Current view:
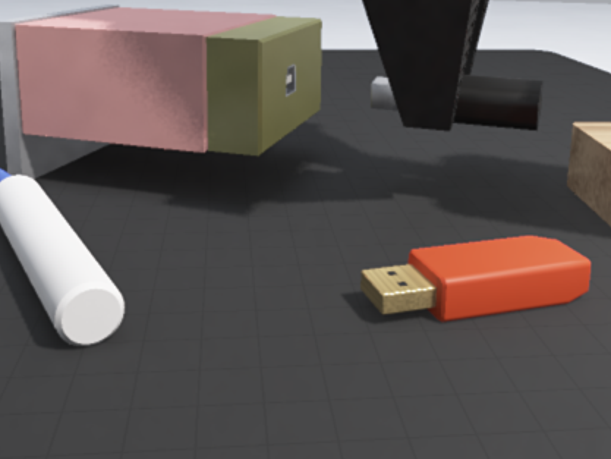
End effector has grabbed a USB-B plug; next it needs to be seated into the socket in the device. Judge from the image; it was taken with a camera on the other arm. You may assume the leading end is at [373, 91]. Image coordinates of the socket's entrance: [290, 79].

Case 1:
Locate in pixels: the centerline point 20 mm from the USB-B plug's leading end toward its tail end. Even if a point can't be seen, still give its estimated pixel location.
[441, 97]
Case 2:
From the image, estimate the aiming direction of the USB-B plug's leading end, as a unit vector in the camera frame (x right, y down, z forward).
[-0.94, -0.09, 0.33]
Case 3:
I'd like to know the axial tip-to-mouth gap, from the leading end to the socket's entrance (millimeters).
25.3 mm
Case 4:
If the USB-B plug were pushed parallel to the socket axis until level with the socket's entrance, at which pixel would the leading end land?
[292, 85]
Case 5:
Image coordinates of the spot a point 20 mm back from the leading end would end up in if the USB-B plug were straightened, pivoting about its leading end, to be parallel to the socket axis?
[442, 96]
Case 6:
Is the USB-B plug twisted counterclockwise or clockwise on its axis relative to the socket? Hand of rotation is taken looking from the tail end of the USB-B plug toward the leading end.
Counterclockwise
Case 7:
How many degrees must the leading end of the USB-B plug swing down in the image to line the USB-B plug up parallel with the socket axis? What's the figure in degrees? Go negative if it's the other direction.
0
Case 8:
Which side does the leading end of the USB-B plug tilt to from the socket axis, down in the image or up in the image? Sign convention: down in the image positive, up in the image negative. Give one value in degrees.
0
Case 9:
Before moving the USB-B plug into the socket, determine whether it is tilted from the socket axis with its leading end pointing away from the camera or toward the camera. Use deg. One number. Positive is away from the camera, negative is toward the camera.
3
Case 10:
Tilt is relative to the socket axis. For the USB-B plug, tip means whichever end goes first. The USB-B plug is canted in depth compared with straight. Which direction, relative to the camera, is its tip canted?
Away from the camera
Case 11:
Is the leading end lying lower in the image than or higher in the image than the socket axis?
Lower
